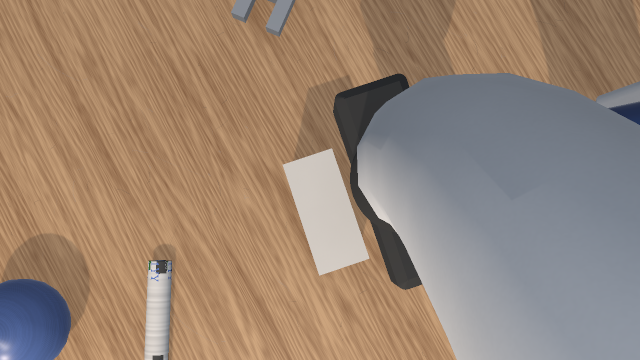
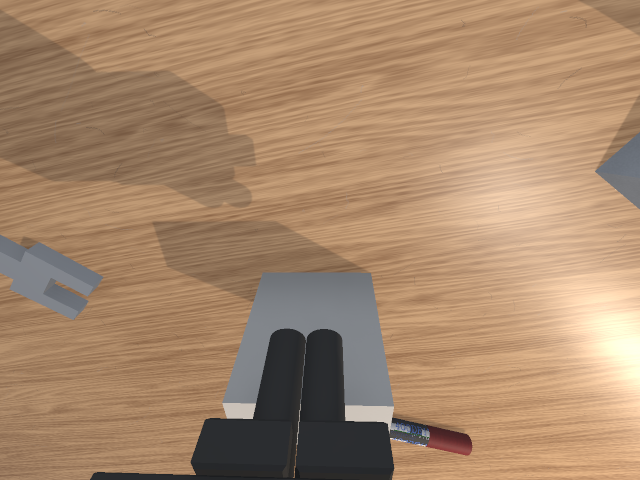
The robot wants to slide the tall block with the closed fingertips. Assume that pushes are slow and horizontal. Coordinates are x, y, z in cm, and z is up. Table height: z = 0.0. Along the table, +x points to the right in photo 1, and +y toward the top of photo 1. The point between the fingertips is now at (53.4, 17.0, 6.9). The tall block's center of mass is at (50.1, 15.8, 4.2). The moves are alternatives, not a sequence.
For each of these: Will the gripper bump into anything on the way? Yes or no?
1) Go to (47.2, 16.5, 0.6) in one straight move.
Yes
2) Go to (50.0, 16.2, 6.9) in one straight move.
Yes
